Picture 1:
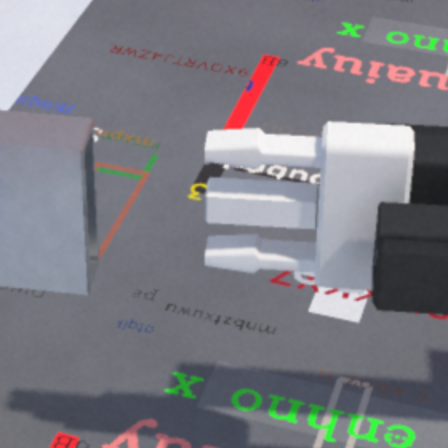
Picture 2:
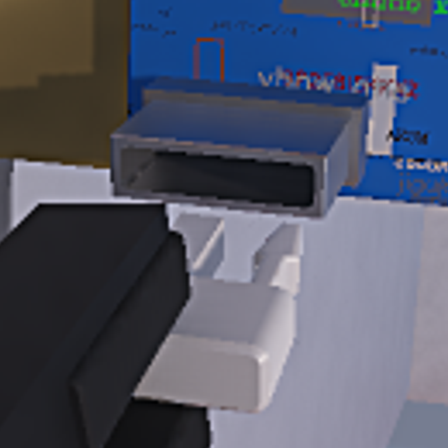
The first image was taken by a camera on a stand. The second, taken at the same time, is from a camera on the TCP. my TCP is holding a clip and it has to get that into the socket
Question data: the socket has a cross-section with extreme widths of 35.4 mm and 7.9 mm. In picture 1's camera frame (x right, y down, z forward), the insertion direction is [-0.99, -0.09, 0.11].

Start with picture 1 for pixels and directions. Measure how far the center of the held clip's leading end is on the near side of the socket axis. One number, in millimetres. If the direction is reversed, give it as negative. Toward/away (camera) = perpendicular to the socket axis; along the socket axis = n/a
2.5
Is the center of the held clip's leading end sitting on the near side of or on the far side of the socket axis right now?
near side
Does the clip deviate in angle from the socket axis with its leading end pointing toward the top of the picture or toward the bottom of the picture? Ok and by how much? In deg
2° down
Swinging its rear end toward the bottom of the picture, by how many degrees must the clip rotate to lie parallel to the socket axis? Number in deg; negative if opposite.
2
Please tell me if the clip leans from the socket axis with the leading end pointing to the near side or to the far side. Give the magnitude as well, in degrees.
1° to the near side
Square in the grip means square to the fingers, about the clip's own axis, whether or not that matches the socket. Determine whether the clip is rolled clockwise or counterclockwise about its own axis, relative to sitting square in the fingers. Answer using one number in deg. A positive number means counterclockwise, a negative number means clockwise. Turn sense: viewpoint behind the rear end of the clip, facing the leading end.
-7
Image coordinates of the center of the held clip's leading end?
[206, 199]
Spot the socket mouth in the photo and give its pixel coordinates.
[91, 208]
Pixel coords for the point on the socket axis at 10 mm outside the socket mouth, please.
[137, 213]
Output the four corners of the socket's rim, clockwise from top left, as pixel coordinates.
[92, 130], [98, 260], [90, 283], [84, 152]
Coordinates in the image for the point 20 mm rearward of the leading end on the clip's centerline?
[301, 205]
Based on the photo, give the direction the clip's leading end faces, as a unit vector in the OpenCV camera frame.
[-0.99, -0.06, 0.09]
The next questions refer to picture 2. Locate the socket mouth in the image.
[215, 177]
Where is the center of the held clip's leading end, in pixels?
[203, 234]
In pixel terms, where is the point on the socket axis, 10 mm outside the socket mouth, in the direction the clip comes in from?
[199, 195]
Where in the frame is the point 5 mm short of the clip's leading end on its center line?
[194, 247]
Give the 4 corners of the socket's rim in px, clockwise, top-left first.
[119, 145], [315, 165], [313, 209], [120, 188]
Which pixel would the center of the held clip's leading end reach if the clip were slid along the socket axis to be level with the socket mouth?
[242, 183]
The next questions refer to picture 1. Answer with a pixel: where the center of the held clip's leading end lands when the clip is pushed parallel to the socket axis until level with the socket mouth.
[91, 188]
